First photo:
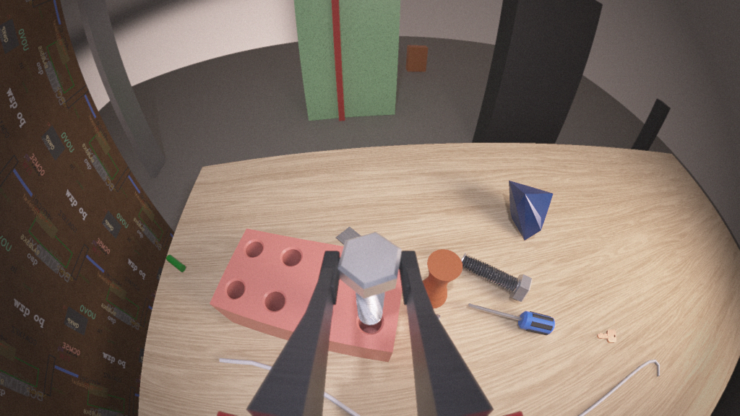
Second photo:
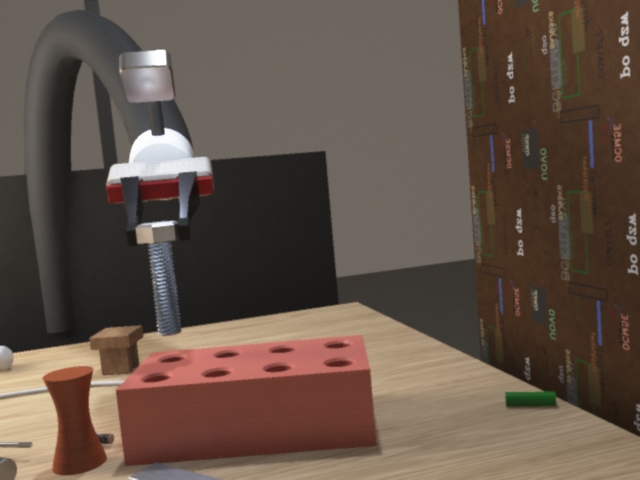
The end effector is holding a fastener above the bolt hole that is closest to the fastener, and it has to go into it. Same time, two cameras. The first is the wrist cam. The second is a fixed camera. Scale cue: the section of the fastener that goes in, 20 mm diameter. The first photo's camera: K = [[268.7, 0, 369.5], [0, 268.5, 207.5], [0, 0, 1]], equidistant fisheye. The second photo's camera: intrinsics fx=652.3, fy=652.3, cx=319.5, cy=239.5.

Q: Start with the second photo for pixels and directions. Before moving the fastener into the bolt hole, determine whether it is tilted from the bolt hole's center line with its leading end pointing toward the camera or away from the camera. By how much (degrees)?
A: 0 degrees
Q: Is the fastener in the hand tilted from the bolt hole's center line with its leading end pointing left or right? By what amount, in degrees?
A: 0 degrees
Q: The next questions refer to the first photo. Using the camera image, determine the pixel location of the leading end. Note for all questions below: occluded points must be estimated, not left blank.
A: x=370, y=314
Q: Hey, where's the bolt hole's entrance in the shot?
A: x=370, y=321
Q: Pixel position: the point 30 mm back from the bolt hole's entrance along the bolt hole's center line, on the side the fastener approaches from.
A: x=370, y=310
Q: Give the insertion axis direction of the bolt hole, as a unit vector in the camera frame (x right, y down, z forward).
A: [0.00, 0.66, 0.75]
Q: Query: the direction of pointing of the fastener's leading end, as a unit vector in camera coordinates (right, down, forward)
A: [0.00, 0.66, 0.75]
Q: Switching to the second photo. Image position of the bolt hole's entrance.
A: x=172, y=358
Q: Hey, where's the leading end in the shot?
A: x=169, y=333
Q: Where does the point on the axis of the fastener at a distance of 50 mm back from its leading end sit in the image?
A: x=163, y=274
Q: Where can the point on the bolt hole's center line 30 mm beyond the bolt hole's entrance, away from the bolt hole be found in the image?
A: x=168, y=323
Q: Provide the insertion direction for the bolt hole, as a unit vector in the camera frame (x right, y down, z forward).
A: [0.09, 0.99, 0.10]
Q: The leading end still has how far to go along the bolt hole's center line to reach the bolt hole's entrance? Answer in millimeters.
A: 21 mm
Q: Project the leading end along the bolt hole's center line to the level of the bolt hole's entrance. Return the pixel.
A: x=172, y=358
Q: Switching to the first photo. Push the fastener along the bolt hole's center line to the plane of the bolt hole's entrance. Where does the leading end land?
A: x=370, y=321
